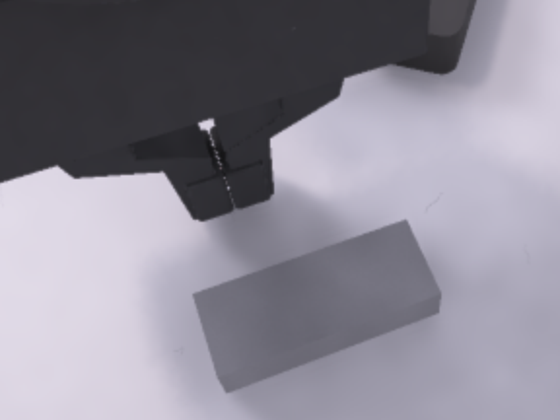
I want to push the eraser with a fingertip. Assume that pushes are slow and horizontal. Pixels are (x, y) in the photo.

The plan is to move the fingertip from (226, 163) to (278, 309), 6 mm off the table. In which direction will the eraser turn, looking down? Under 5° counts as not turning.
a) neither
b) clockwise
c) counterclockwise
c
